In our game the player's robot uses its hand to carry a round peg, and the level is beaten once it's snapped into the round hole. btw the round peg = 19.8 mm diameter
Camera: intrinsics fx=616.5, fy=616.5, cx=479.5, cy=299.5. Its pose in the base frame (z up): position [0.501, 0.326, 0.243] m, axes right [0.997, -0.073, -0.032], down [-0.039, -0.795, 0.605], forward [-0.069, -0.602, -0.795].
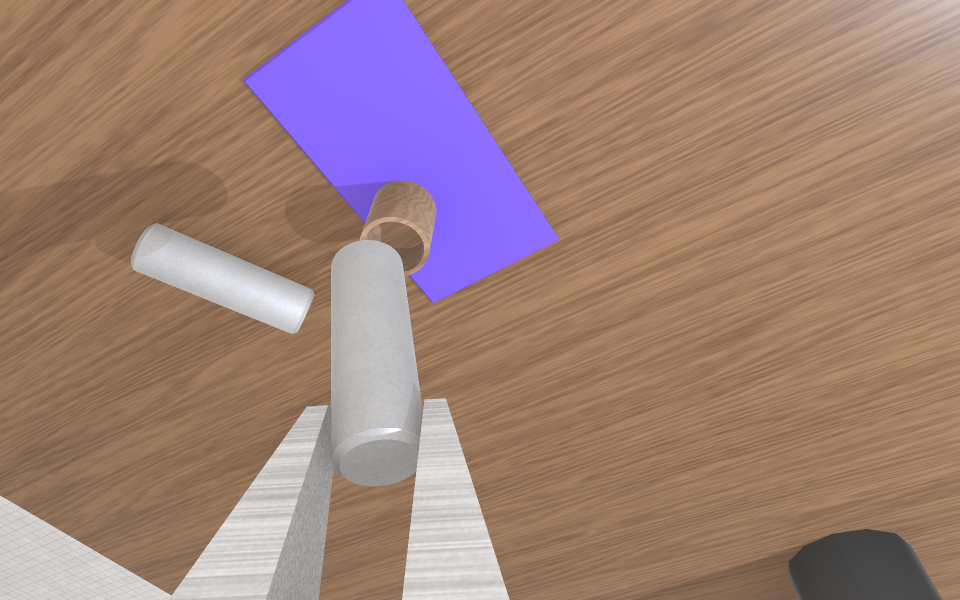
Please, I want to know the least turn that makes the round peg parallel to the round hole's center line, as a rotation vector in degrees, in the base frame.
[-6, -12, 0]
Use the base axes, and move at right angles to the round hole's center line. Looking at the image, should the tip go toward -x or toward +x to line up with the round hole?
+x
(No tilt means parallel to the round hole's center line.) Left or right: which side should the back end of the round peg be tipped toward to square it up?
Left
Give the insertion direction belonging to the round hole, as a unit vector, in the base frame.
[0.00, 0.00, -1.00]
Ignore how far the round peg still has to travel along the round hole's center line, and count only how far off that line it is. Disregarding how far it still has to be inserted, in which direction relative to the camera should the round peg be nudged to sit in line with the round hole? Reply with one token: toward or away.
away
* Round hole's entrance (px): (394, 247)
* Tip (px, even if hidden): (367, 264)
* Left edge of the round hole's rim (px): (365, 239)
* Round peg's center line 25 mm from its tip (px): (371, 326)
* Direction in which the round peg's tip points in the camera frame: [-0.18, -0.66, 0.73]
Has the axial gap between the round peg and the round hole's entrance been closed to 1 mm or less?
No
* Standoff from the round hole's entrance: 32.2 mm
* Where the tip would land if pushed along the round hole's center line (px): (384, 209)
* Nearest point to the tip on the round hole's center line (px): (379, 306)
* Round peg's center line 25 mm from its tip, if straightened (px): (349, 320)
